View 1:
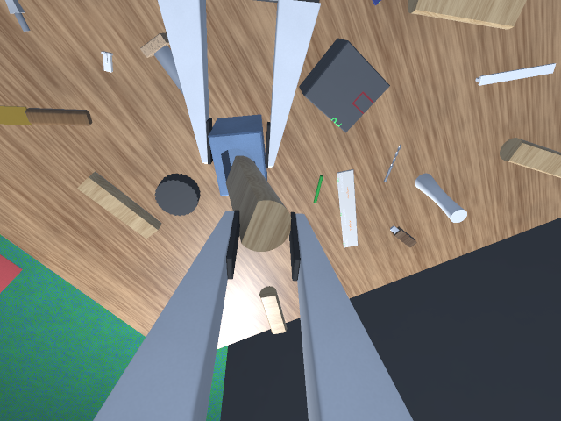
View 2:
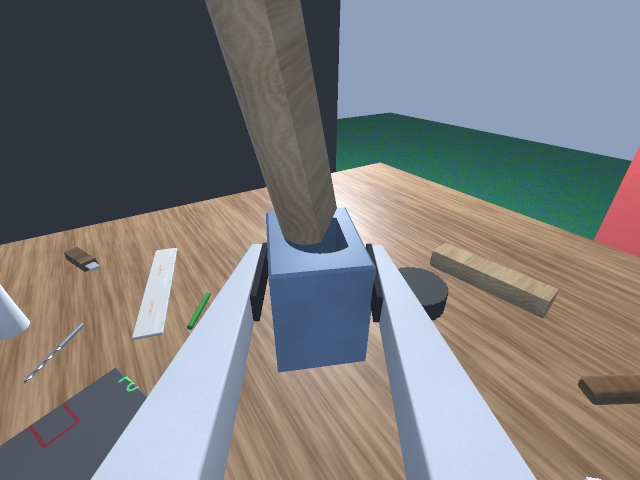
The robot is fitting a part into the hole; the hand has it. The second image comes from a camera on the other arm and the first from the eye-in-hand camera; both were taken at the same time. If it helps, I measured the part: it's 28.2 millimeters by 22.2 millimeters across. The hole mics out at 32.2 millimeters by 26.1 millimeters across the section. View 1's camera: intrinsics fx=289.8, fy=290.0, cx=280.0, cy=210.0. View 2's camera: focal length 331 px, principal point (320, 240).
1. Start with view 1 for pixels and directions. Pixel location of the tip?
(240, 173)
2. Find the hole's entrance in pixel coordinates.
(236, 168)
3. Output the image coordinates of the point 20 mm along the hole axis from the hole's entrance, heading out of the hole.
(234, 178)
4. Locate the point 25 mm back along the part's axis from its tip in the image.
(244, 182)
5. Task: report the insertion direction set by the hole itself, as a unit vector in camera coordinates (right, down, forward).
[-0.06, -0.52, 0.85]
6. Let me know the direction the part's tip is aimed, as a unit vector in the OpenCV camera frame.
[-0.25, -0.38, 0.89]
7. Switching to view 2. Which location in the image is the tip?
(312, 223)
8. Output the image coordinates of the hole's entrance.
(320, 233)
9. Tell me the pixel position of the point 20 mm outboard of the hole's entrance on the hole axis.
(320, 191)
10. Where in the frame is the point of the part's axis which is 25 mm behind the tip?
(300, 173)
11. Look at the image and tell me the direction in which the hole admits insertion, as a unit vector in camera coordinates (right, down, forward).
[0.00, 0.85, 0.53]
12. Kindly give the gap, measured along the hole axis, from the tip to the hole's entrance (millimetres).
4
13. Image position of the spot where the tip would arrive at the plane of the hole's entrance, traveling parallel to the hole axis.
(312, 230)
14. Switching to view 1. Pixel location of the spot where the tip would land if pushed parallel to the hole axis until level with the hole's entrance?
(240, 171)
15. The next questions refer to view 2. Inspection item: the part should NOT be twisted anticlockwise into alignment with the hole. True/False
False
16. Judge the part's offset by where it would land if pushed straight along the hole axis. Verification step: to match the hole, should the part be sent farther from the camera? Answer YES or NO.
NO
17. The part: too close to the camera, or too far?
Too far
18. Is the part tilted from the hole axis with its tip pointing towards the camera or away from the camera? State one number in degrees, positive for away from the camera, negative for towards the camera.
+9
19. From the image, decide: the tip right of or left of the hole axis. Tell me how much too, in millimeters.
3 mm left
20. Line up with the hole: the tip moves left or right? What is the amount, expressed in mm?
3 mm right
